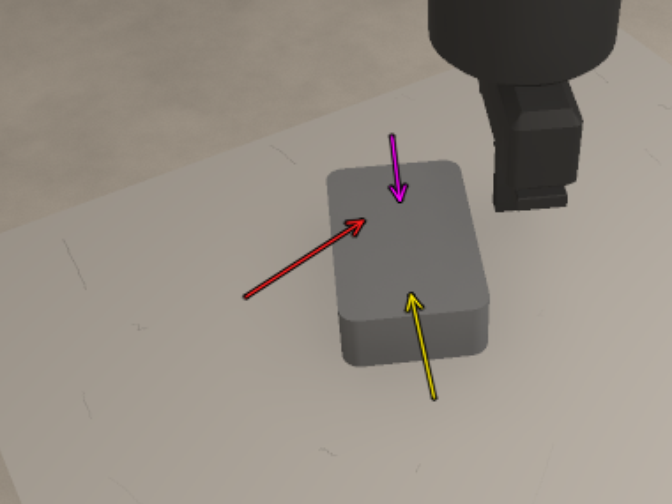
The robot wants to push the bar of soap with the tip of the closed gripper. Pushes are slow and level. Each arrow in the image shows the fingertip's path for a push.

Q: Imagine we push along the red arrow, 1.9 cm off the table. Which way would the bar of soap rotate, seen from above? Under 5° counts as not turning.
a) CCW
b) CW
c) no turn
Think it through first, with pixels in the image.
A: The push goes from [245, 296] to [362, 221].
In the image, it goes mostly right.
The center of mass is at [404, 257]. Projected to the push's height, it's at [403, 245].
The push's line passes above the center of mass.
Pushing right, above the center of mass, turns it clockwise.
Answer: b
